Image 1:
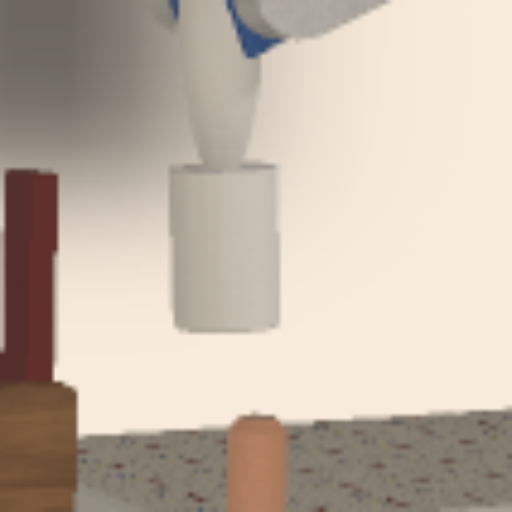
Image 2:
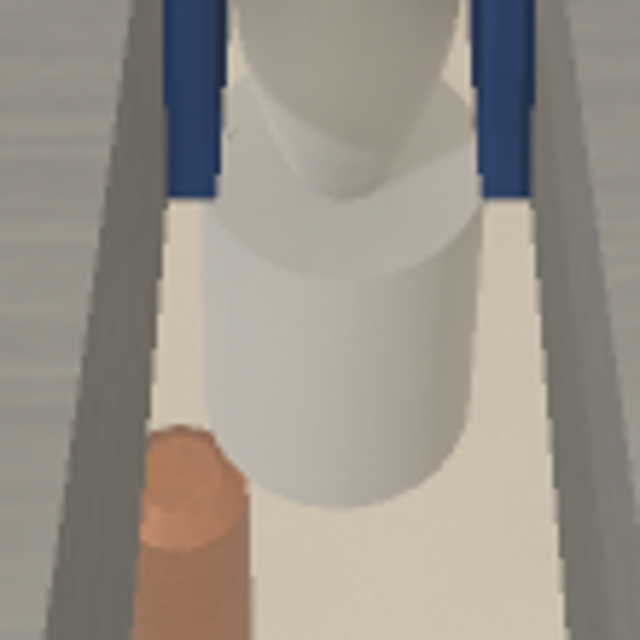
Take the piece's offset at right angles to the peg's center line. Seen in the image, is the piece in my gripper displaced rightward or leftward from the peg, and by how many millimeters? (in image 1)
Leftward, 3.9 mm
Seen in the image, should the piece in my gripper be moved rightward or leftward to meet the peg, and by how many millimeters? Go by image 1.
Rightward, 3.9 mm
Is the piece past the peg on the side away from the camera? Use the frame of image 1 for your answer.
Yes
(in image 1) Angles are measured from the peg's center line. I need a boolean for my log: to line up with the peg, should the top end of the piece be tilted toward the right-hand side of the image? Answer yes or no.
yes
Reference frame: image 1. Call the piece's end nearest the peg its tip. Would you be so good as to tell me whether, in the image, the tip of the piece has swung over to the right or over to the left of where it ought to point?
It has swung 3.2° over to the right.
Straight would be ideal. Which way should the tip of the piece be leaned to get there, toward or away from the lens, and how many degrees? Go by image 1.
Toward the lens, 1.7°
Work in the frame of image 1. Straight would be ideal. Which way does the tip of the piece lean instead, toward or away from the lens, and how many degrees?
Away from the lens, 1.7°
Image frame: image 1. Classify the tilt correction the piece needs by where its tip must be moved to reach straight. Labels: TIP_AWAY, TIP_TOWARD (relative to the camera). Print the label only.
TIP_TOWARD
